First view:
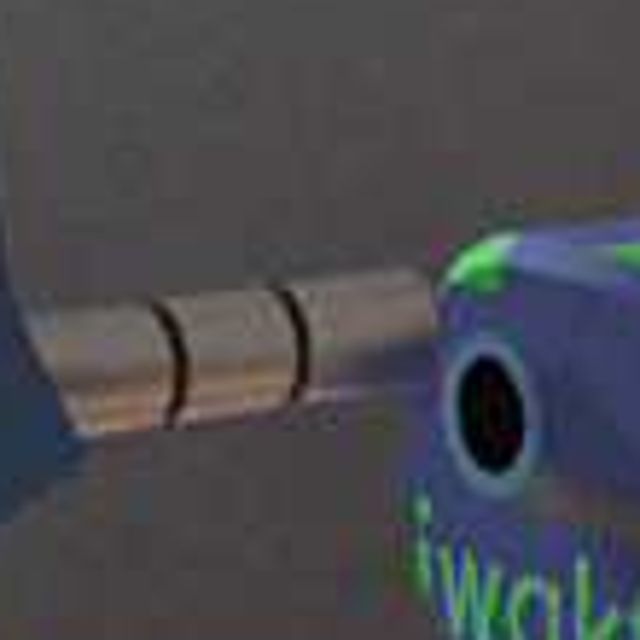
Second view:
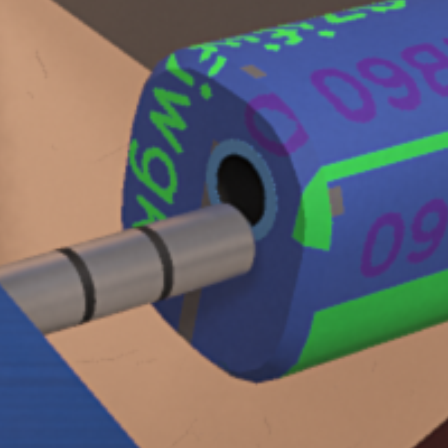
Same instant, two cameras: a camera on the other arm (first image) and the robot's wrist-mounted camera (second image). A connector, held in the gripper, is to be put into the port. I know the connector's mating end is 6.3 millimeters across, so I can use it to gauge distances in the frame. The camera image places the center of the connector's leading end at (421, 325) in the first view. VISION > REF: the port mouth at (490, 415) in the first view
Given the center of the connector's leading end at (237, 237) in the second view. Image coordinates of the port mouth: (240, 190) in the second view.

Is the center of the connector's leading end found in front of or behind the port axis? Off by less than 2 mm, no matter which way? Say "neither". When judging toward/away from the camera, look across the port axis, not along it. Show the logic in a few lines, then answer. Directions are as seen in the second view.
The second view: tip at (237, 237), port at (240, 190)
The first view: tip at (421, 325), port at (490, 415)
Let g be the gap along the axis, d the offset away from the second view's camera, and s the offset downward in the second view
s ≈ 3.8 mm
In the second view it looks 1.3 mm out along the axis: 0.8 g + 0.6 d - 0.01 s = 1.3
In the first view it looks -5.4 mm across the axis (down is positive): 0.9 d - 0.45 s = -5.4
Solving: g = 4.7 mm, d = -4.1 mm
Answer: in front
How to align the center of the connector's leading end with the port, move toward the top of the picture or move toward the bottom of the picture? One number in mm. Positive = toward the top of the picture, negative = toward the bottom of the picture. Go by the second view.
3.8
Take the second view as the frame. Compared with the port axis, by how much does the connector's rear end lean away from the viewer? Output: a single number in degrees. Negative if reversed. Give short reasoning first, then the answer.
Tip at (237, 237)
20 mm back along its center line: (35, 296)
If it were straight, that would be at (35, 296)
The difference has a component of 0.0 px toward the viewer
At about 6.03 px/mm, that's 0.0 / 6.03 = 0.0 mm
Its rear end leans asin(0.0 / 20) = 0° that way
Answer: 0
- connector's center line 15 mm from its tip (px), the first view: (183, 359)
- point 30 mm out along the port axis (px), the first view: (14, 489)
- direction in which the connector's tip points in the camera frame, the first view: [0.88, -0.18, 0.44]
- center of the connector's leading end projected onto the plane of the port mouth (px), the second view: (282, 224)
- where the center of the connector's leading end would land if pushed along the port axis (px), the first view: (492, 315)
